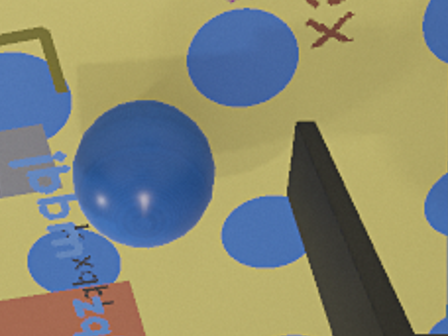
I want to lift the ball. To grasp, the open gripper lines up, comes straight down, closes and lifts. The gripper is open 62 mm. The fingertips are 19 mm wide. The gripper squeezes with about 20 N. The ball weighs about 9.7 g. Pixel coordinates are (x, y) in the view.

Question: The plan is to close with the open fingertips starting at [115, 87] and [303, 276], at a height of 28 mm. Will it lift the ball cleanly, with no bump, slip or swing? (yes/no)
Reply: no
